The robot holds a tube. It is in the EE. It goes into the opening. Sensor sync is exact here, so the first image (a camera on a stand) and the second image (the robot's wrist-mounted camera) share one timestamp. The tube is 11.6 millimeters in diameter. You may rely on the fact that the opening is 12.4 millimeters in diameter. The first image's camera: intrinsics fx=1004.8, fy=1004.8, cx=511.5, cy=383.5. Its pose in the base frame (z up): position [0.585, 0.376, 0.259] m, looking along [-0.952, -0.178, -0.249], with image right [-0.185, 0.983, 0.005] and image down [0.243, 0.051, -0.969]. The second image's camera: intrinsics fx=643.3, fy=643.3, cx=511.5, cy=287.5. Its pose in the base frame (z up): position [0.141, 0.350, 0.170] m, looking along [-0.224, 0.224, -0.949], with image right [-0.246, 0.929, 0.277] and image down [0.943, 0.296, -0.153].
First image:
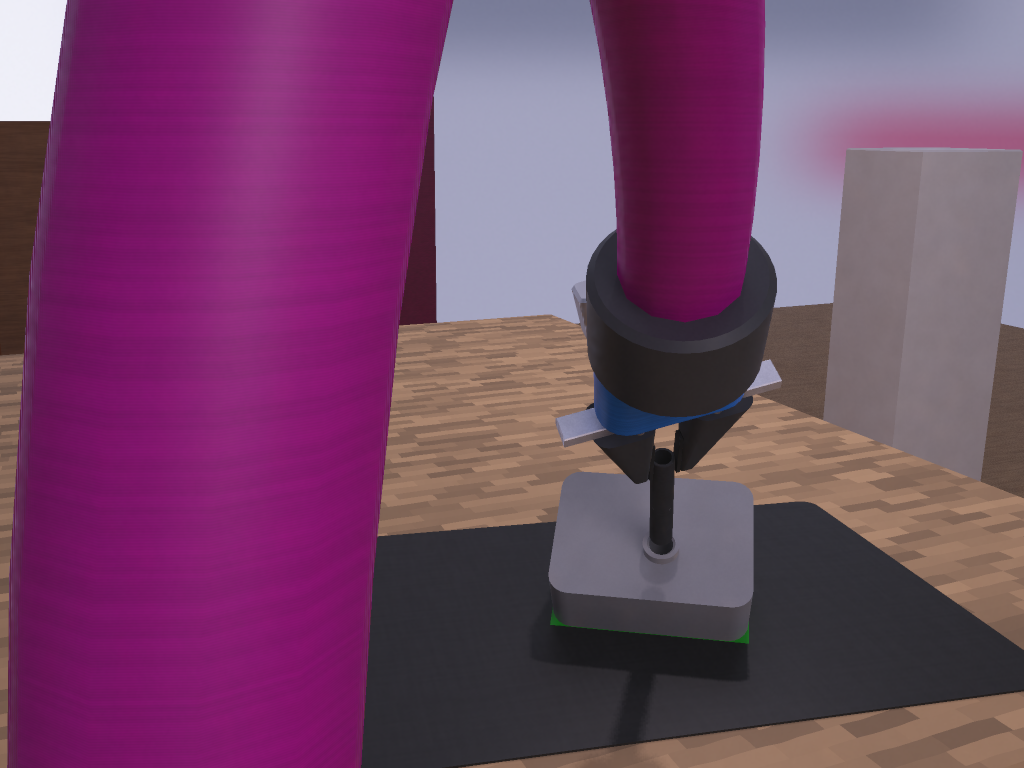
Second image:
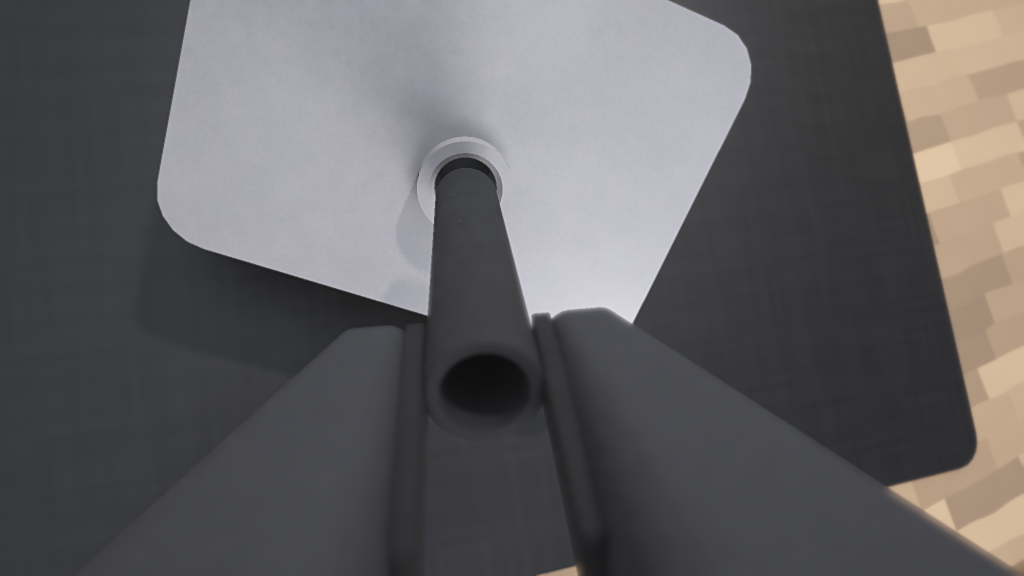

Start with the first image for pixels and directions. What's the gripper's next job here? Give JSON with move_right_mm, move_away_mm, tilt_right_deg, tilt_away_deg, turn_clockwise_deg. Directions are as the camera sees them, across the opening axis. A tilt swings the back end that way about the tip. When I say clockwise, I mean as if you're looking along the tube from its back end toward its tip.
{"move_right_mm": 0.1, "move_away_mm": -0.2, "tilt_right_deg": 0, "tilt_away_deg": 0, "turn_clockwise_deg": 0}
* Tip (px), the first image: [661, 535]
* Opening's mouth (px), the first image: [661, 543]
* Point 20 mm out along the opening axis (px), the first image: [661, 521]
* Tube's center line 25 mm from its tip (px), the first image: [661, 507]
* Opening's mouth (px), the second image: [465, 190]
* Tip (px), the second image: [466, 198]
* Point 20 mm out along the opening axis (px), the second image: [468, 221]
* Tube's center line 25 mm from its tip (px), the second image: [470, 243]
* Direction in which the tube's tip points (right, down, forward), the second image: [-0.09, -0.40, 0.91]
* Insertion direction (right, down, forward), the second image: [-0.09, -0.40, 0.91]
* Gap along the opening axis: 6.7 mm
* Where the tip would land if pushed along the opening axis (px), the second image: [465, 188]
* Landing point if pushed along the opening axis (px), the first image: [660, 543]
